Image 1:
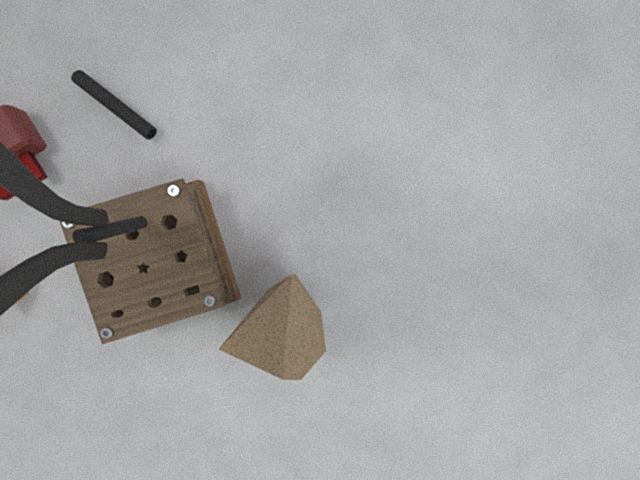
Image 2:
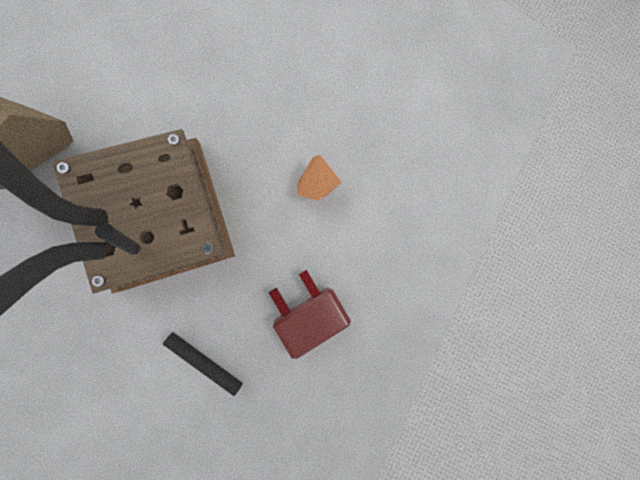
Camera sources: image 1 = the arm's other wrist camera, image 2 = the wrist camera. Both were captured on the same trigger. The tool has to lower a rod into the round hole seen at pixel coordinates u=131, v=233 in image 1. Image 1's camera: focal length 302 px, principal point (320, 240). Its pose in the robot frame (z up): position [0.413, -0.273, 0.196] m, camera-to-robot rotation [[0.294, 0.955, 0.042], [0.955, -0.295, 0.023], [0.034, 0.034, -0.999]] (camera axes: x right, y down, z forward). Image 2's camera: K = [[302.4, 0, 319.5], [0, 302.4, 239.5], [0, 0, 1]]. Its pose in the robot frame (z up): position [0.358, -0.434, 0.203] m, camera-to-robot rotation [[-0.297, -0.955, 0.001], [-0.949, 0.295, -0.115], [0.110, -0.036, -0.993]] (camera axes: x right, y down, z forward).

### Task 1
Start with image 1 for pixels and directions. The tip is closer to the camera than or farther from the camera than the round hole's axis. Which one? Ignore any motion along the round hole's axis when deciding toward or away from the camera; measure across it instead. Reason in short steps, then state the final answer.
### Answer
Image 1: tip at (142, 222), round hole at (131, 233)
Image 2: tip at (133, 248), round hole at (146, 237)
Let g be the gap along the axis, d the offset away from image 1's camera, and s the offset downward in image 1
s ≈ -6.1 mm
In image 1 it looks -5.0 mm out along the axis: 0.5 g + 0.87 d + 0.03 s = -5.0
In image 2 it looks 5.4 mm out along the axis: 0.4 g - 0.91 d + 0.08 s = 5.4
Solving: g = 0.9 mm, d = -6.1 mm
So: closer

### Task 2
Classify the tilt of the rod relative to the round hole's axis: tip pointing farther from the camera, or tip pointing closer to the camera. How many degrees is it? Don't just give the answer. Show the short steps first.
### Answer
Tip at (142, 222)
30 mm back along its center line: (95, 233)
If it were straight, that would be at (104, 220)
The difference has a component of 10.4 px farther from the camera
At about 2.35 px/mm, that's 10.4 / 2.35 = 4.4 mm
Its rear end leans asin(4.4 / 30) = 8° that way, so its tip points closer to the camera
So: closer, 8 degrees

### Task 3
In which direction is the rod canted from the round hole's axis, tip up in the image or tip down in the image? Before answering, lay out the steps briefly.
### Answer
Tip at (142, 222)
30 mm back along its center line: (95, 233)
If it were straight, that would be at (104, 220)
The difference has a component of 13.2 px down in the image
At about 2.29 px/mm, that's 13.2 / 2.29 = 5.8 mm
Its rear end leans asin(5.8 / 30) = 11° that way, so its tip points up in the image
So: up

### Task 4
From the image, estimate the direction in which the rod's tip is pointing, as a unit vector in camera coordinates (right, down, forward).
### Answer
[0.12, -0.22, 0.97]

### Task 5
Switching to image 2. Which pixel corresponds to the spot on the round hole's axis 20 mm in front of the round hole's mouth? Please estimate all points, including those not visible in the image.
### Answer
(127, 235)

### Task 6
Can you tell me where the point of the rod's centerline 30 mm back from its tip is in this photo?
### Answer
(111, 235)

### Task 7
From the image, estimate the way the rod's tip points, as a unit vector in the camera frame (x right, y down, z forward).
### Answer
[-0.25, 0.23, 0.94]

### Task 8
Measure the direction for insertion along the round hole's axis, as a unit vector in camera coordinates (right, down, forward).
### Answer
[-0.11, 0.04, 0.99]

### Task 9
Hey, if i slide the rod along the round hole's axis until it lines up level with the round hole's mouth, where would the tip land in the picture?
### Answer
(134, 248)

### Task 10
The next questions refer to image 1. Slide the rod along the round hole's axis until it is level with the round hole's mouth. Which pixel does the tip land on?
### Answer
(143, 222)
